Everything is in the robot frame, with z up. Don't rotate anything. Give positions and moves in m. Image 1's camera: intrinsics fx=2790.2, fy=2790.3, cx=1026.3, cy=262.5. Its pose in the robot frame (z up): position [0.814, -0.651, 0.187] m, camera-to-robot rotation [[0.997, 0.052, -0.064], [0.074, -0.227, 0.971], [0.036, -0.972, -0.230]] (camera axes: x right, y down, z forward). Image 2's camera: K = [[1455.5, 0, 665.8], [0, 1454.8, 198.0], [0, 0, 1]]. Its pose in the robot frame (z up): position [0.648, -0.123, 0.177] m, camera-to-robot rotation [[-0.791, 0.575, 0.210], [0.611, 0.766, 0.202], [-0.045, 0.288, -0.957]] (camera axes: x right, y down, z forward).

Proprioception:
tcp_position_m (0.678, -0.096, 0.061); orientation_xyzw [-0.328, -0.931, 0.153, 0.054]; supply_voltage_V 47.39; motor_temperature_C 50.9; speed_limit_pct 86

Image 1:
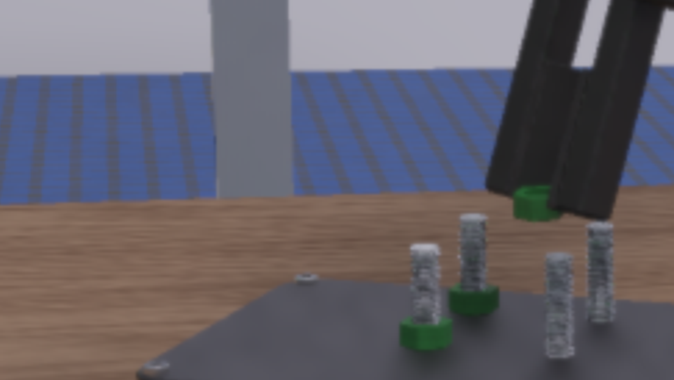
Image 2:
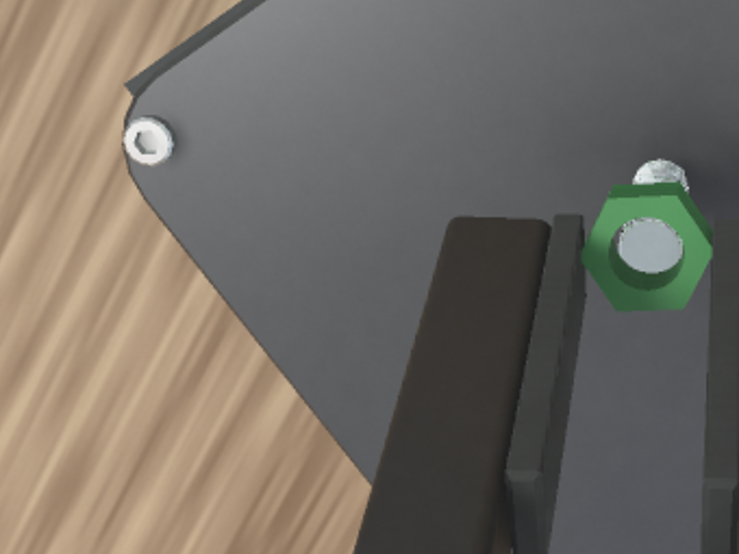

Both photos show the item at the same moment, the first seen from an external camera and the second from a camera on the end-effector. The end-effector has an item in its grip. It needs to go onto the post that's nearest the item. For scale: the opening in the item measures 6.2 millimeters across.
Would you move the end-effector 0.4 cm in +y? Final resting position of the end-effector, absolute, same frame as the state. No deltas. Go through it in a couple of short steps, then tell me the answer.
Now at (0.678, -0.096, 0.061)
Move by (0.000, 0.004, 0.000)
x: 0.678 + 0.000 = 0.678
y: -0.096 + 0.004 = -0.092
z: 0.061 + 0.000 = 0.061
So: (0.678, -0.092, 0.061)
